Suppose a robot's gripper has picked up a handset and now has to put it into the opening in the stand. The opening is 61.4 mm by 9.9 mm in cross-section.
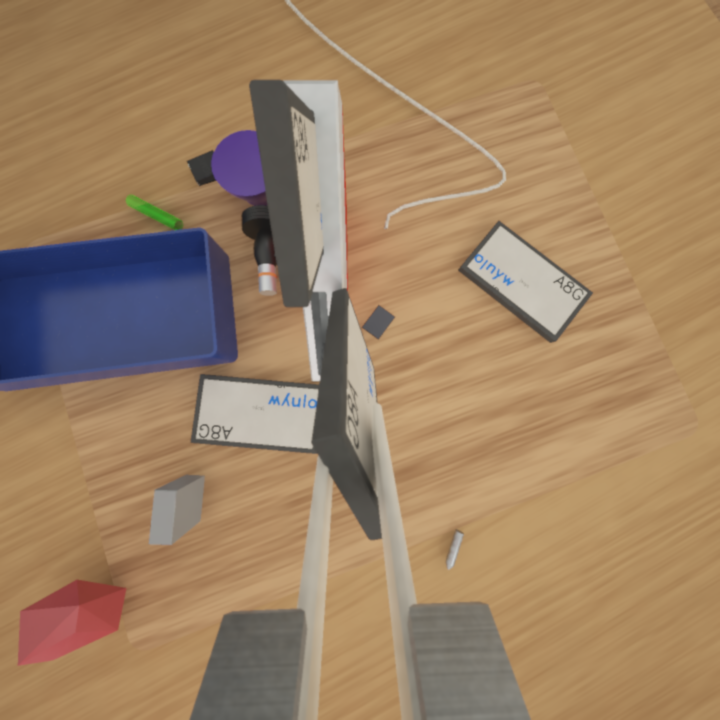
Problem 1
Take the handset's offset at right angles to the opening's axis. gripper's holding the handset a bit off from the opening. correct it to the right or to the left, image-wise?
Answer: to the left
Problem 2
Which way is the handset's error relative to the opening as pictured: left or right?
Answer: Right
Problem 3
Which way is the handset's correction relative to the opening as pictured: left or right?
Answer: Left
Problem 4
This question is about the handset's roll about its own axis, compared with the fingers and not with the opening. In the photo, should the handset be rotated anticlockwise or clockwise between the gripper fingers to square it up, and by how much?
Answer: It should be rotated 17° clockwise between the fingers.
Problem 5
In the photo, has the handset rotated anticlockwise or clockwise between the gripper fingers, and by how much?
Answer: It has rotated 17° anticlockwise between the fingers.
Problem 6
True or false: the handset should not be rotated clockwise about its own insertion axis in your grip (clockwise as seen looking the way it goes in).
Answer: False
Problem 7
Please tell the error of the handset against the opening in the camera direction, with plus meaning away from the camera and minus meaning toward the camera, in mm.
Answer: -5.1 mm
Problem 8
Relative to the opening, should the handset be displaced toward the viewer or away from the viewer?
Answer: Away from the viewer
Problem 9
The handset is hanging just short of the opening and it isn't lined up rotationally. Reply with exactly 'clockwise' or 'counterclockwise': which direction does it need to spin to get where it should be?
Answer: clockwise
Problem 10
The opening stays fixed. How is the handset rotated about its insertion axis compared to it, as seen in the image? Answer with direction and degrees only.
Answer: counterclockwise 17 degrees
